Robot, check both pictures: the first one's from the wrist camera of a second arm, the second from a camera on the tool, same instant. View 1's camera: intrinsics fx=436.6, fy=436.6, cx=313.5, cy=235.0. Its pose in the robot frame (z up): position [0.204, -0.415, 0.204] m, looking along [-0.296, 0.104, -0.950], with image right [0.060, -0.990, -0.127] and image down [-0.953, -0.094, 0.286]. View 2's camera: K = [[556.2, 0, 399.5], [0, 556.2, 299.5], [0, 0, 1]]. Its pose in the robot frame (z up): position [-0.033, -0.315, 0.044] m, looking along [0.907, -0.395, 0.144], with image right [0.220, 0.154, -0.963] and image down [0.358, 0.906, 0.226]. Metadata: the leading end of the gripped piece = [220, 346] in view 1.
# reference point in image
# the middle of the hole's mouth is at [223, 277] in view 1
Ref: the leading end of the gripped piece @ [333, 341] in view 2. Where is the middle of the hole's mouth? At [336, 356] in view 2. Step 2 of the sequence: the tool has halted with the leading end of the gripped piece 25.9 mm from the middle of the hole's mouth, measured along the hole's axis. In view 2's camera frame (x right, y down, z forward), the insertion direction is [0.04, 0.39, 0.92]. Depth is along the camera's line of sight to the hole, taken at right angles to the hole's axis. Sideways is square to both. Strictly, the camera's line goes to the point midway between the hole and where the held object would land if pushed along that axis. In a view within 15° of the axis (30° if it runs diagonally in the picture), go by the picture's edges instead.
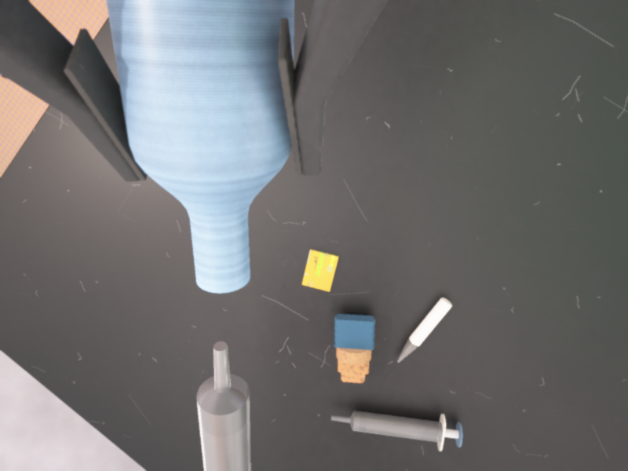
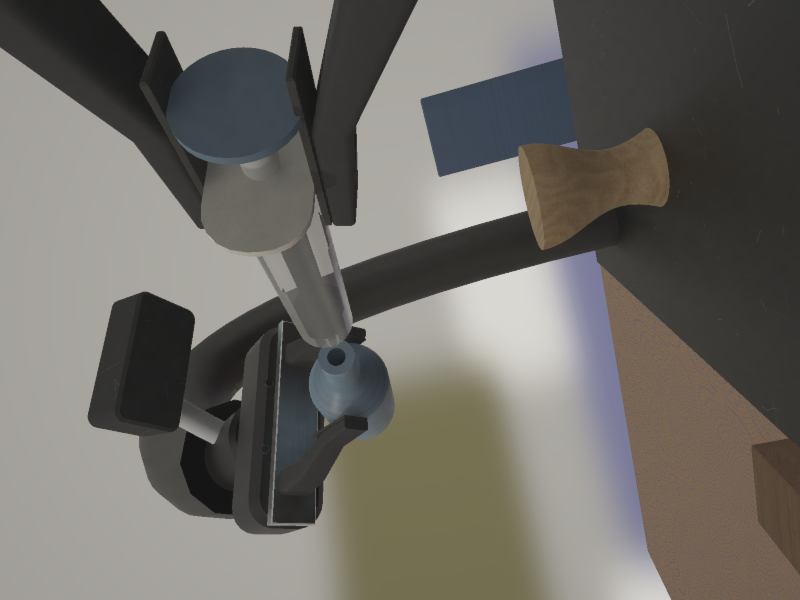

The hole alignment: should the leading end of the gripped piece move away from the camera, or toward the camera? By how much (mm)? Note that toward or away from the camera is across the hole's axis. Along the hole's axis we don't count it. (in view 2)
4.0 mm away

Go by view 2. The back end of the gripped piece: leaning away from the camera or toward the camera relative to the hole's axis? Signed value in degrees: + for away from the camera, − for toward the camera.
-2

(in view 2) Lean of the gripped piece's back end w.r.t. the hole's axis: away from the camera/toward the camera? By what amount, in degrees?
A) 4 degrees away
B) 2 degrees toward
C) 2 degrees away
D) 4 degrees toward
B
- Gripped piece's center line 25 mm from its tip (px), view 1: [223, 404]
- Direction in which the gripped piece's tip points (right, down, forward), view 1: [0.06, -0.87, -0.49]
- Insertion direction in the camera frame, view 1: [0.04, -0.89, -0.46]
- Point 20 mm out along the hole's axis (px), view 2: [327, 339]
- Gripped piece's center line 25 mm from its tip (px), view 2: [322, 315]
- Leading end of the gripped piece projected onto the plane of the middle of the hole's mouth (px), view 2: [344, 364]
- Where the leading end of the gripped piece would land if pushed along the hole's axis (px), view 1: [214, 271]
